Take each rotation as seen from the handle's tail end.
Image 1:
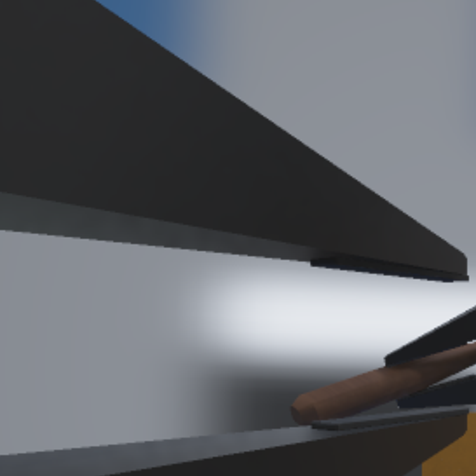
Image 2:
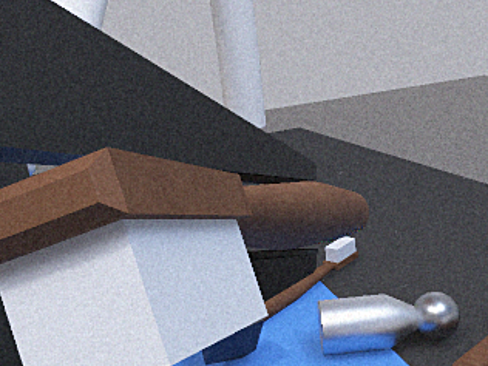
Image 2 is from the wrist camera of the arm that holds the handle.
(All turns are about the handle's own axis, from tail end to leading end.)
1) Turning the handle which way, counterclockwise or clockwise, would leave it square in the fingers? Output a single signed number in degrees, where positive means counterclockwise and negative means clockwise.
-19
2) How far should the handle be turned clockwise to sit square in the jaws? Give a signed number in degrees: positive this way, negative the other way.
+19
